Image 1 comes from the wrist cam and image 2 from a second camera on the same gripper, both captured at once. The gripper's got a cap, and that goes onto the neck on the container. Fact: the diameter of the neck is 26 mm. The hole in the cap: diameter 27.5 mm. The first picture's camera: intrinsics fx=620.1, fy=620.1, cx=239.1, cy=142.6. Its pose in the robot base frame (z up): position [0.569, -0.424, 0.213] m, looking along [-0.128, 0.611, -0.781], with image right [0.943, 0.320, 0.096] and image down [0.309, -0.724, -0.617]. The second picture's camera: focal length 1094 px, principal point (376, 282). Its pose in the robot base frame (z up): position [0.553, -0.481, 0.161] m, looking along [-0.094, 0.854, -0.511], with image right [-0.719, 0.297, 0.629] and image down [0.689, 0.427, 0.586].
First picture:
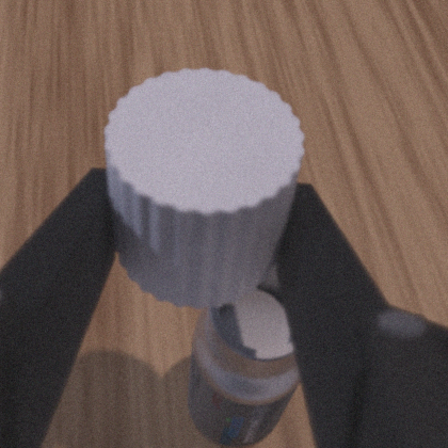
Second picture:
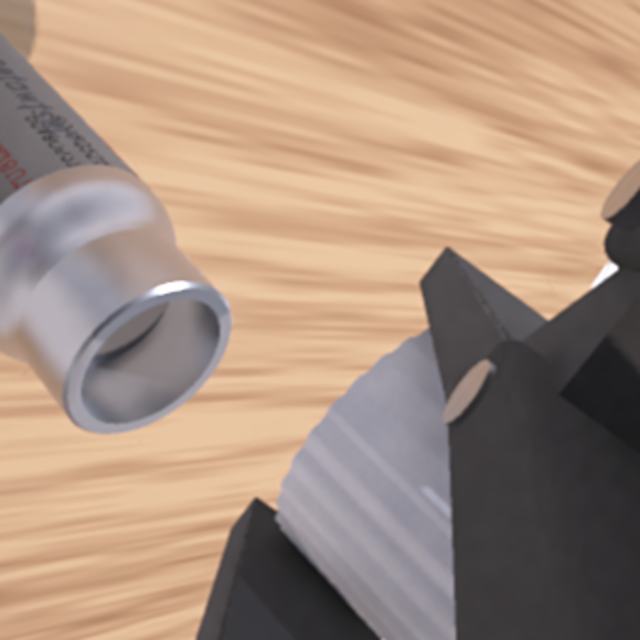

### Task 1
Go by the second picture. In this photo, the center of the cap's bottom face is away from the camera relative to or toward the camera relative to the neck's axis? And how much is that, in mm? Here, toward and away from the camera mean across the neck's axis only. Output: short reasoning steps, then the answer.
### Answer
The second picture: leading end at (383, 429), neck at (153, 362)
The first picture: leading end at (198, 233), neck at (262, 306)
Let g be the gap along the axis, d the offset away from the second picture's camera, and s the offset to the right in the second picture
s ≈ 15.5 mm
In the second picture it looks 22.7 mm out along the axis: 0.81 g + 0.58 d - 0.04 s = 22.7
In the first picture it looks 9.1 mm out along the axis: 0.42 g + 0.9 d + 0.08 s = 9.1
Solving: g = 33.8 mm, d = -7.1 mm
So: Toward, 7.1 mm

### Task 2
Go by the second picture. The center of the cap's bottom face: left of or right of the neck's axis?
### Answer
Right

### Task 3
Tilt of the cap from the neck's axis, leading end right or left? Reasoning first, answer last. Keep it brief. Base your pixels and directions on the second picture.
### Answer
Leading end at (383, 429)
10 mm back along its center line: (444, 488)
If it were straight, that would be at (441, 488)
The difference has a component of 3.2 px right
At about 9.03 px/mm, that's 3.2 / 9.03 = 0.4 mm
Its tail end leans asin(0.4 / 10) = 2° that way, so its leading end points left
So: Left

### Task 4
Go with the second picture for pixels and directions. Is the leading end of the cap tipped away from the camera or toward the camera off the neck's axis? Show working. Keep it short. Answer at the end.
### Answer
If it were straight, the cap would be seen about 65° from end-on
It's seen about 70° from end-on
Its tail end leans 70 - 65 = 5° away from the camera, so its leading end points toward the camera
So: Toward

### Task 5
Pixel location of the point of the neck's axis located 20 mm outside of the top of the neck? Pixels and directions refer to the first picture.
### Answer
(274, 267)

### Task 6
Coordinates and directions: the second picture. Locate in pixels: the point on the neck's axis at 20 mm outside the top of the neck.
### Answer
(237, 462)

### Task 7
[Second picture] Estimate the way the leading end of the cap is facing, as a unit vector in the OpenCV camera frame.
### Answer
[-0.67, -0.60, 0.44]

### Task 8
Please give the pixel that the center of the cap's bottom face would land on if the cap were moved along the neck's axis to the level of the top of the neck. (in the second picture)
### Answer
(222, 262)

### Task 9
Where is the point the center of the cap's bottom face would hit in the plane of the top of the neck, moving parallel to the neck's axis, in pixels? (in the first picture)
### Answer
(192, 304)

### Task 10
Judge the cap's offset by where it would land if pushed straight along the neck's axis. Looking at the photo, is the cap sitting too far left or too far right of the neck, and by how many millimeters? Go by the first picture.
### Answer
Too far left, 16.6 mm

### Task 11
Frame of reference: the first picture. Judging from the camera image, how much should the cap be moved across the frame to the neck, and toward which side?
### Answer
16.6 mm toward the right
